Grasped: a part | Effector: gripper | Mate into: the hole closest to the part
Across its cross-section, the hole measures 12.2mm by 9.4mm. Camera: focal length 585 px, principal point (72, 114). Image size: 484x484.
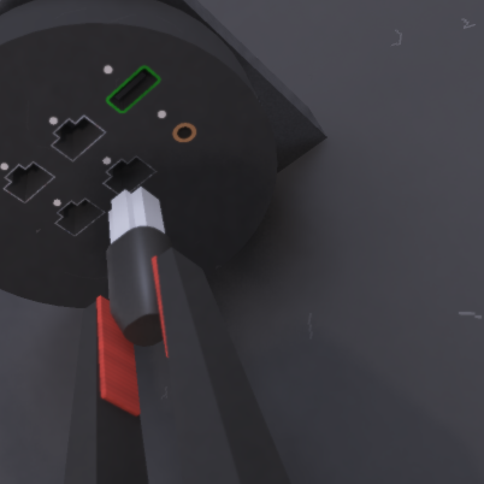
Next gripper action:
It's lined up and straight, so guide it straight in.
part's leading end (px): (133, 205)
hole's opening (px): (129, 177)
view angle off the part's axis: 41.9°
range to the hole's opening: 16.2 cm
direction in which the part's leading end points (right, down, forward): [0.00, -0.54, 0.84]
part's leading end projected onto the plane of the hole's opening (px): (129, 177)
